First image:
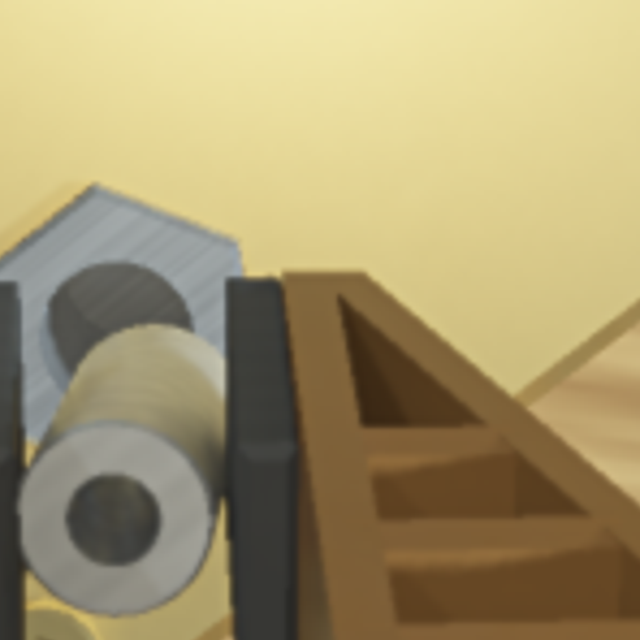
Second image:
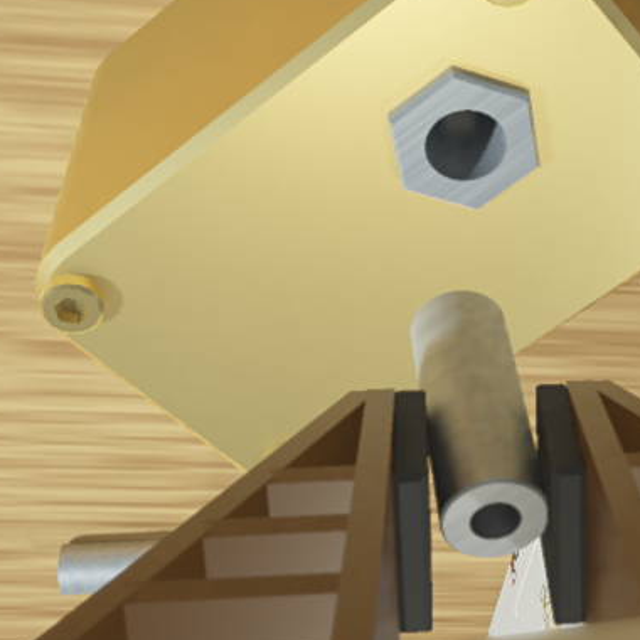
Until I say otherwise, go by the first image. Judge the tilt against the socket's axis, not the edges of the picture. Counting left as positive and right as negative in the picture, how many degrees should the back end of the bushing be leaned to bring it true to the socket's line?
-3°
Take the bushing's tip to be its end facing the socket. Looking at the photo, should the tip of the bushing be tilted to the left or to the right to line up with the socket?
To the left.
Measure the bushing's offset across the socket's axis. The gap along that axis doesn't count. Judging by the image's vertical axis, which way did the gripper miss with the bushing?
Up
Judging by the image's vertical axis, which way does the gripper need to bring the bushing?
Down
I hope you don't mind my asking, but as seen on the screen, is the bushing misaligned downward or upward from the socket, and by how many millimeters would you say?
Upward, 2 mm
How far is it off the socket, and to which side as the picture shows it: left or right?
3 mm to the right
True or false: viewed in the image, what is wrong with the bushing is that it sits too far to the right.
True
